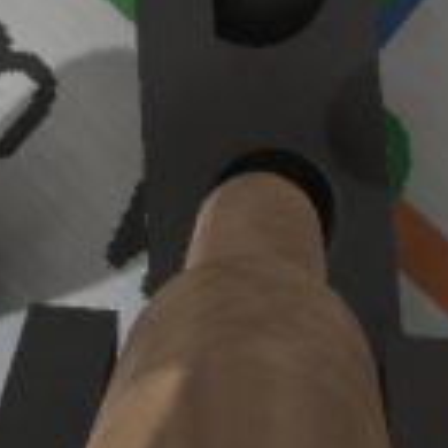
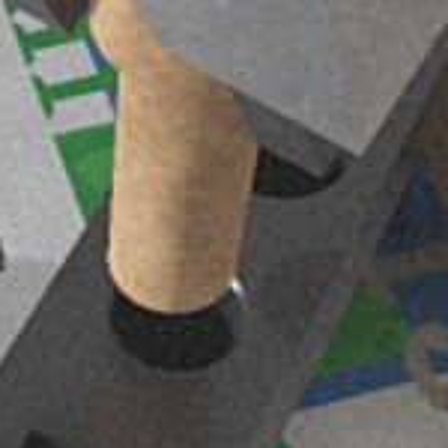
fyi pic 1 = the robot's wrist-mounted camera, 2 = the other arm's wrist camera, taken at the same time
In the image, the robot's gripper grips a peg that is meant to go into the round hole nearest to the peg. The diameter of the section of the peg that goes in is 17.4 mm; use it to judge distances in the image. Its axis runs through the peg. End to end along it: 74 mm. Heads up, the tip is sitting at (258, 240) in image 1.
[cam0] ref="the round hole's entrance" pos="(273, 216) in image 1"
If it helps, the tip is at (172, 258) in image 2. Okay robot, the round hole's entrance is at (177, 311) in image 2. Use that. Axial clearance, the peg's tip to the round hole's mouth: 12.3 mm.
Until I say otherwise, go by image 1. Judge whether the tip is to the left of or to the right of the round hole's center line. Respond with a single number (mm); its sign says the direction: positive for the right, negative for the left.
-1.9

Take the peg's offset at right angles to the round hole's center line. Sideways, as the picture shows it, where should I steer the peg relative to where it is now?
Further right

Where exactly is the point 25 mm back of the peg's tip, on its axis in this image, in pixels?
(253, 303)

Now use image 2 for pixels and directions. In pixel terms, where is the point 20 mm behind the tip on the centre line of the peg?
(182, 172)

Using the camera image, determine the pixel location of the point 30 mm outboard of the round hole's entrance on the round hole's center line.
(194, 190)

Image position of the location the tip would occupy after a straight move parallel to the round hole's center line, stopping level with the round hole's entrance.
(166, 304)

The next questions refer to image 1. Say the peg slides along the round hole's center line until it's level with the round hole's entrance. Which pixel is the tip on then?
(259, 215)
